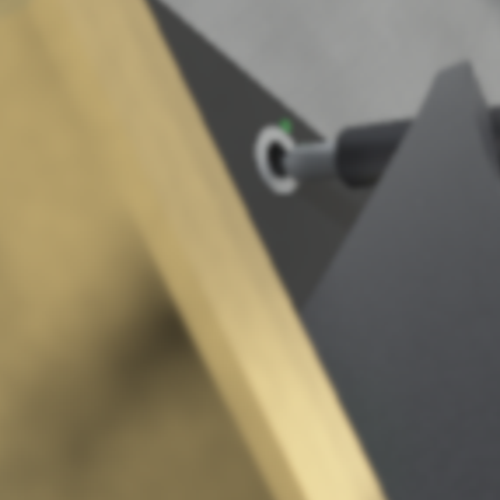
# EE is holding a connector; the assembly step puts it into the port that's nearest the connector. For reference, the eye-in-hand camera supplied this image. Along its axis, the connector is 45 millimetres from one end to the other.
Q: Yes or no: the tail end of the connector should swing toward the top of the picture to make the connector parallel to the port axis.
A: Yes
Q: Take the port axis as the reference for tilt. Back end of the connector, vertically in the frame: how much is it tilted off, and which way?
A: 7°, down
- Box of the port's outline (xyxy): [265, 139, 291, 180]
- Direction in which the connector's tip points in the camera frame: [-0.87, 0.15, 0.47]
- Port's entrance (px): (278, 160)
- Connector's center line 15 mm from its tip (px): (375, 154)
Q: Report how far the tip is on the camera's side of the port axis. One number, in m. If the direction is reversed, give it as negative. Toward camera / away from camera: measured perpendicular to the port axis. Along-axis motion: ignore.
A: -0.0008
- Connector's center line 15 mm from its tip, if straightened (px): (375, 141)
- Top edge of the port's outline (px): (272, 140)
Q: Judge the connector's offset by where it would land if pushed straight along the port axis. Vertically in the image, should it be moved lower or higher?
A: Higher
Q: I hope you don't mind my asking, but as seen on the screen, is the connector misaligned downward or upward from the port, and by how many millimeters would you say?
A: Downward, 1.4 mm
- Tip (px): (292, 165)
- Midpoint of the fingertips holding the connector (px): (485, 137)
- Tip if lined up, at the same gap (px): (287, 157)
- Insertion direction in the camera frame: [-0.87, 0.27, 0.42]
